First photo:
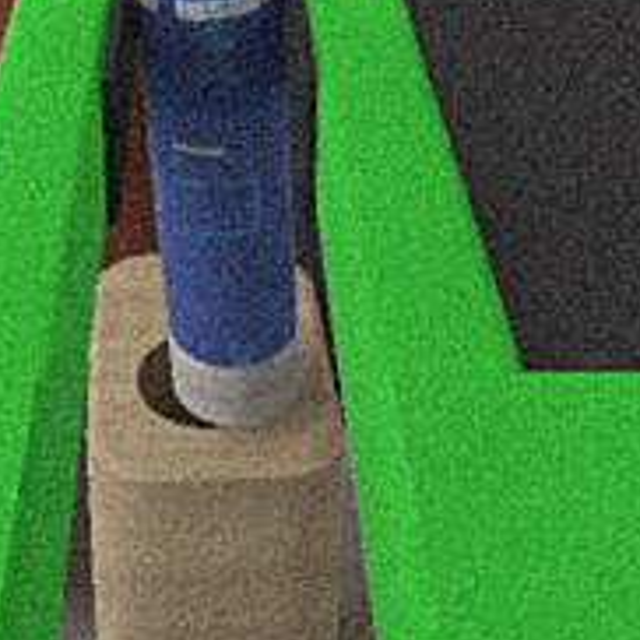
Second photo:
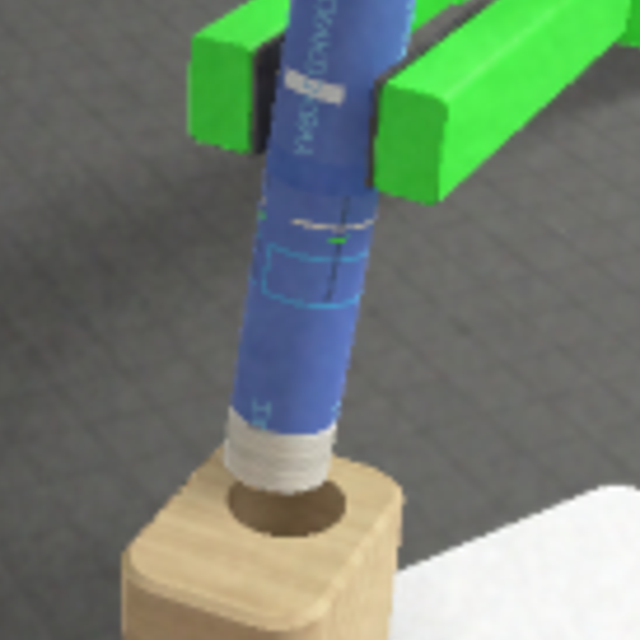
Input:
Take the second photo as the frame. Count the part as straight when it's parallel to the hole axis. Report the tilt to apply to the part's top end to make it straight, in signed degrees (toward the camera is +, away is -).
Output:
+5°

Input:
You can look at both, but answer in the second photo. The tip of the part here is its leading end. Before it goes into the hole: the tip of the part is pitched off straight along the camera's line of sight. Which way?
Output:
Toward the lens

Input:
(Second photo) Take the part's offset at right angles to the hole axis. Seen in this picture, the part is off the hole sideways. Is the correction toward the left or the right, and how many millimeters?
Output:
Toward the right, 2.2 mm

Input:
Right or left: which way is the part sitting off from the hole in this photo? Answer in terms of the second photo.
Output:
left

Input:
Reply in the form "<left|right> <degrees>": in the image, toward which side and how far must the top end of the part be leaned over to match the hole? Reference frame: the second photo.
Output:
left 6

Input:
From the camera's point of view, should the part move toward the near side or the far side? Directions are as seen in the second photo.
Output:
Toward the near side.
